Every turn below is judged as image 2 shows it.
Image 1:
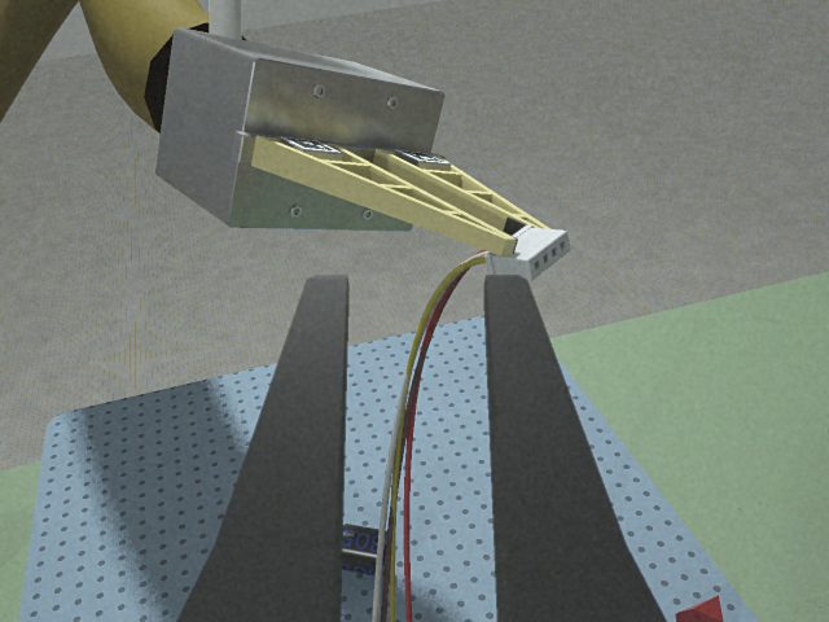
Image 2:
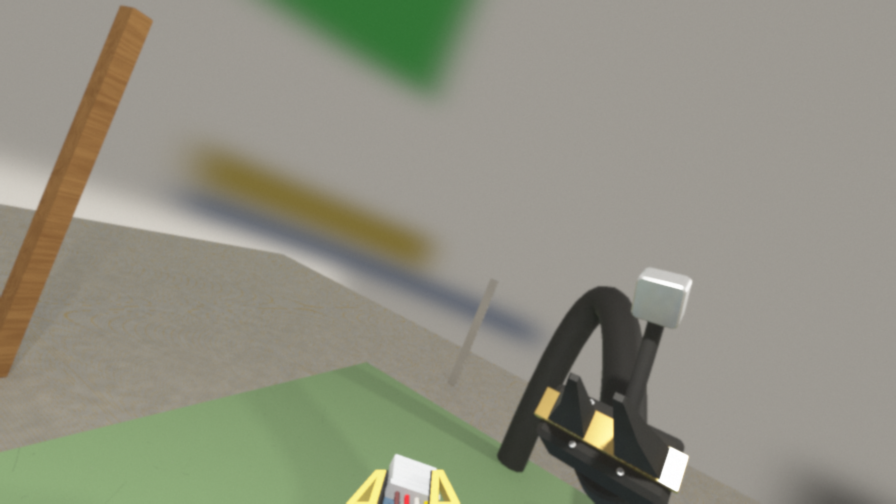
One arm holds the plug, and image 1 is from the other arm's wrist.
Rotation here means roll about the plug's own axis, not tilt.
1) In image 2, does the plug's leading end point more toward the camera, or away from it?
away
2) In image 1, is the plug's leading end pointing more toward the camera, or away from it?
toward
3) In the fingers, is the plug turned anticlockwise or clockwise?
clockwise
